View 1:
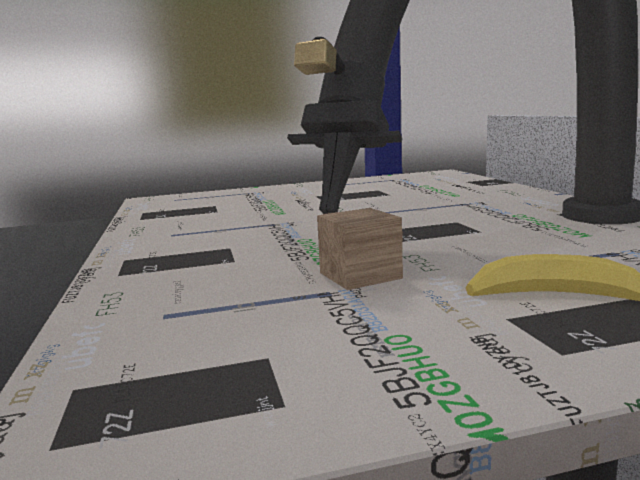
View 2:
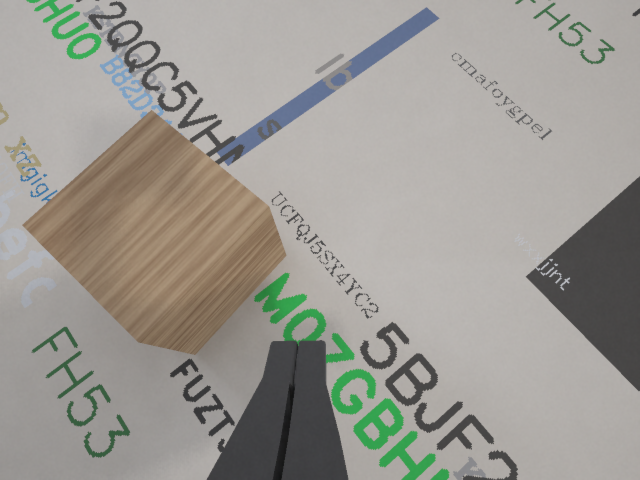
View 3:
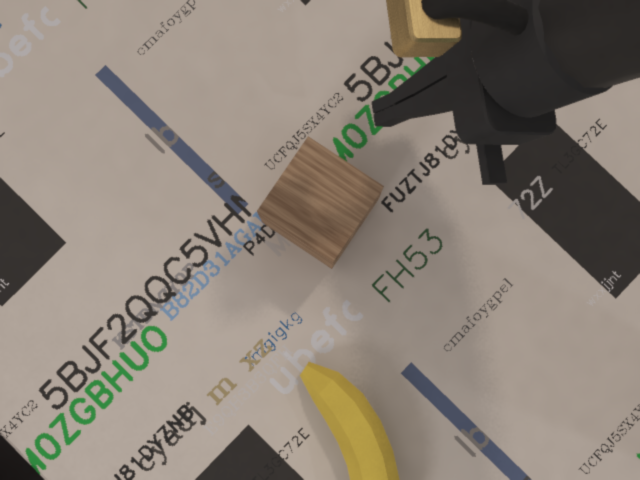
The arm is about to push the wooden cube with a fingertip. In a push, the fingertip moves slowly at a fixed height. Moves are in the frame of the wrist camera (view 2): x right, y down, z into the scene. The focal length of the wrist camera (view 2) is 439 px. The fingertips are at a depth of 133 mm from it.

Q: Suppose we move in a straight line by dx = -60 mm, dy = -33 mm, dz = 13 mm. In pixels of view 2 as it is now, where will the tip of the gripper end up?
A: [119, 250]

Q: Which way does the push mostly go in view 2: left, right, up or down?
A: left

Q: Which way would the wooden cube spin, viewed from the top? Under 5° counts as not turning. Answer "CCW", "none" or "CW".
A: CW

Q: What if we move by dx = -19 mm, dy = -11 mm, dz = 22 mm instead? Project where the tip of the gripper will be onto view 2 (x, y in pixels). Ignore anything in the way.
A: [248, 312]

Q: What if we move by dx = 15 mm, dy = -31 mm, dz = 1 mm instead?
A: [347, 257]

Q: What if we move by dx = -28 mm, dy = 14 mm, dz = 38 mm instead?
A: [231, 370]
